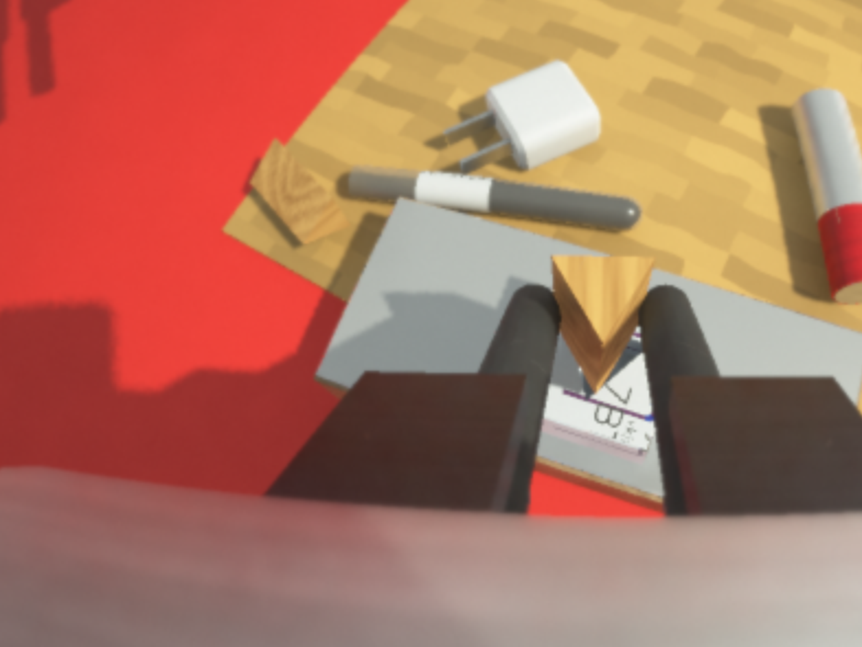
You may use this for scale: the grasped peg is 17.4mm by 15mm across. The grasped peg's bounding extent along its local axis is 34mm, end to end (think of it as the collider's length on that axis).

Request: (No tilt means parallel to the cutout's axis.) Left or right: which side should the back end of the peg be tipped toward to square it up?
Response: Left

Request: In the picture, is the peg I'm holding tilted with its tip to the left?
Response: Yes

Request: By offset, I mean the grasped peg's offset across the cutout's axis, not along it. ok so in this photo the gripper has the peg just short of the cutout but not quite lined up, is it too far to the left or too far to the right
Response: too far to the left

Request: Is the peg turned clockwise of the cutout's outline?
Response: No.

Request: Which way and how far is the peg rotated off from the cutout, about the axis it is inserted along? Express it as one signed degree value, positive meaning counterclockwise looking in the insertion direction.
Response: +18°
